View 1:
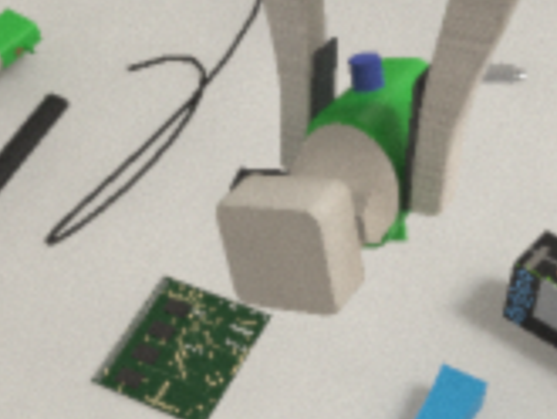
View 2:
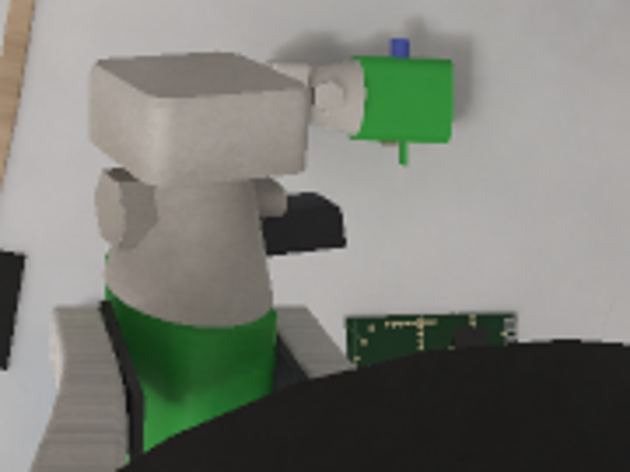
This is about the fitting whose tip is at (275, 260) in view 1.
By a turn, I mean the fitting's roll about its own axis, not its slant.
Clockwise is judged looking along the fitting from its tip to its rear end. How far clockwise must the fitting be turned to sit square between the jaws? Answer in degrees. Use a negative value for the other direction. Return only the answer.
15
